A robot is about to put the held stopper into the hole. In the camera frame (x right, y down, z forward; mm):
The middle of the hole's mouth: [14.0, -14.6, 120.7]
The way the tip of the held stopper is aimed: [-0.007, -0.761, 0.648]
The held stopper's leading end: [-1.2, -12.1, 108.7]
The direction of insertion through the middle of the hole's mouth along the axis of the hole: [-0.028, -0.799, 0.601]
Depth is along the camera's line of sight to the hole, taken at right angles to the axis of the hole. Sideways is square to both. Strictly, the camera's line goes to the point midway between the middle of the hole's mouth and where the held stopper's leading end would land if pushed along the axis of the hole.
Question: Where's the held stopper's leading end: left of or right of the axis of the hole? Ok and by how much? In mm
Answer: 14.6 mm left
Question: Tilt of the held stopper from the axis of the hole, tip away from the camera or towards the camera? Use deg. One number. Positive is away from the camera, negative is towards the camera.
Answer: 4
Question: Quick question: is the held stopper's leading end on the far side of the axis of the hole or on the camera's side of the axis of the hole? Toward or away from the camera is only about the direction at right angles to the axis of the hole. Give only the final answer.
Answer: Camera's side
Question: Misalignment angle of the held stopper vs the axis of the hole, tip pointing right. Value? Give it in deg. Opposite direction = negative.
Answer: 1
